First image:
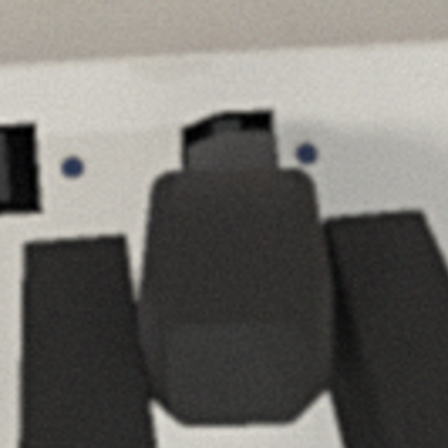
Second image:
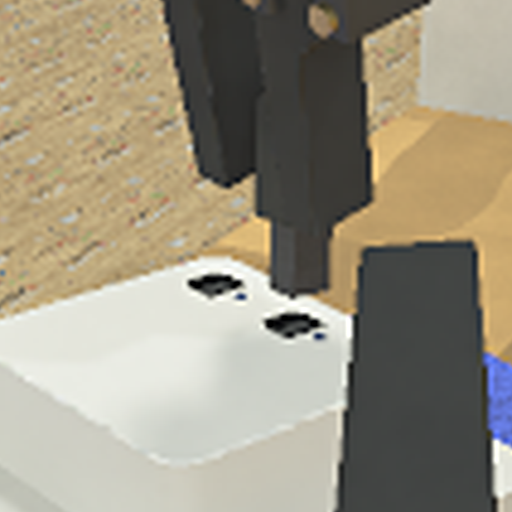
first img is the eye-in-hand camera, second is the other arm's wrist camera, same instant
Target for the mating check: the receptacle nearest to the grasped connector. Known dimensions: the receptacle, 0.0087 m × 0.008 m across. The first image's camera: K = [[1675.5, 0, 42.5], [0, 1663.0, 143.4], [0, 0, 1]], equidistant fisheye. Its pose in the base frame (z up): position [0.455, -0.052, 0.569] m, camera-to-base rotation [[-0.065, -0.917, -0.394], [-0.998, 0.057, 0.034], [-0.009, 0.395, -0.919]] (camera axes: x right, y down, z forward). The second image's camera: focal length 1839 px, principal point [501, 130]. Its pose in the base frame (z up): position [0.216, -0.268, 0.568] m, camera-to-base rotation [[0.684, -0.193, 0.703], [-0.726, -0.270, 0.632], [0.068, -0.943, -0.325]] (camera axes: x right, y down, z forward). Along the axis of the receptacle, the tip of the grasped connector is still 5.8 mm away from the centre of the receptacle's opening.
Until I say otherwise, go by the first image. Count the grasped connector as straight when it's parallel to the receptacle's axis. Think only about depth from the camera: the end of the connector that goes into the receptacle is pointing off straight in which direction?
Away from the camera
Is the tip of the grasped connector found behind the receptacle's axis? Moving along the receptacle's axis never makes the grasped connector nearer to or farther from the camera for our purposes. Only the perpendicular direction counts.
No
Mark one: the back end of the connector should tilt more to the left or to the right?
right
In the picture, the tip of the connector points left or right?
right
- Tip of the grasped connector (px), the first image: [232, 177]
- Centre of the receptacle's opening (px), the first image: [227, 157]
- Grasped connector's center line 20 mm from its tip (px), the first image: [234, 273]
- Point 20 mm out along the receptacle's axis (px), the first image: [252, 265]
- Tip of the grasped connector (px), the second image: [296, 290]
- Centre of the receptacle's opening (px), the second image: [292, 323]
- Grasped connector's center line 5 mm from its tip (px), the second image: [297, 260]
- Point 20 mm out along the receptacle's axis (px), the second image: [295, 209]
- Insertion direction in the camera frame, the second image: [-0.07, 0.94, 0.32]
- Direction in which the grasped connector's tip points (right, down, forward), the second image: [-0.06, 0.98, 0.21]
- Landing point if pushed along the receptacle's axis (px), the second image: [295, 322]
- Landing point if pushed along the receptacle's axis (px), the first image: [226, 149]
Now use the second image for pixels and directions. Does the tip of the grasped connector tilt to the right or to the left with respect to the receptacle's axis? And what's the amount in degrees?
0 deg
